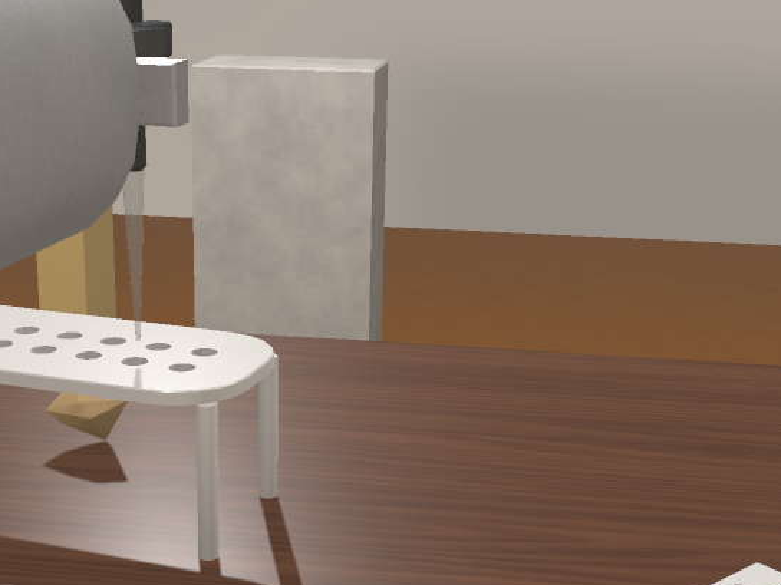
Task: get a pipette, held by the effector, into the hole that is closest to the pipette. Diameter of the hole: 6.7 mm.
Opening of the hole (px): [134, 361]
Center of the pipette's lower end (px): [138, 340]
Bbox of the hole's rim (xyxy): [121, 357, 148, 365]
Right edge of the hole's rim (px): [148, 360]
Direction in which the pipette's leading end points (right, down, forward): [-0.01, 0.96, 0.27]
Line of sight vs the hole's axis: 72°
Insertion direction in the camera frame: [-0.01, 0.96, 0.27]
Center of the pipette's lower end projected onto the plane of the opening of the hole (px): [138, 359]
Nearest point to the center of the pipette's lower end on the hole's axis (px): [134, 342]
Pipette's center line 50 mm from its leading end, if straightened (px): [132, 141]
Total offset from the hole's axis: 1.6 mm
